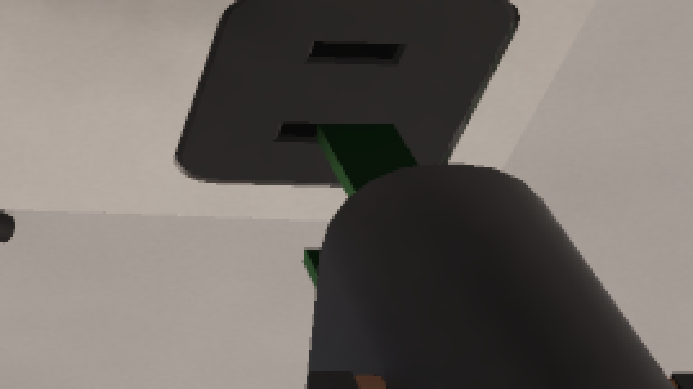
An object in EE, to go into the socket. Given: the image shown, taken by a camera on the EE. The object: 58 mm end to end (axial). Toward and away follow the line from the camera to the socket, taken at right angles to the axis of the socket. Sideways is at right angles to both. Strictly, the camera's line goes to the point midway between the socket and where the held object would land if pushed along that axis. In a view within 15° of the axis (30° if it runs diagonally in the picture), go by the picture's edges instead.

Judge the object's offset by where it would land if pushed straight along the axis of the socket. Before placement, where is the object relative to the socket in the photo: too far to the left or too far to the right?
It's too far to the left.
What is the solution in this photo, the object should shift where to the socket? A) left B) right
B
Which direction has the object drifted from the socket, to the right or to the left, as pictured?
It has drifted to the left.
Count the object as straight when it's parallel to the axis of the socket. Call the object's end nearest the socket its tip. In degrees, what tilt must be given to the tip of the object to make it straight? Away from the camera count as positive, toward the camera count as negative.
-22.7°
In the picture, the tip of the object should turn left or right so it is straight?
right
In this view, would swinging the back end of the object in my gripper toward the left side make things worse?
No
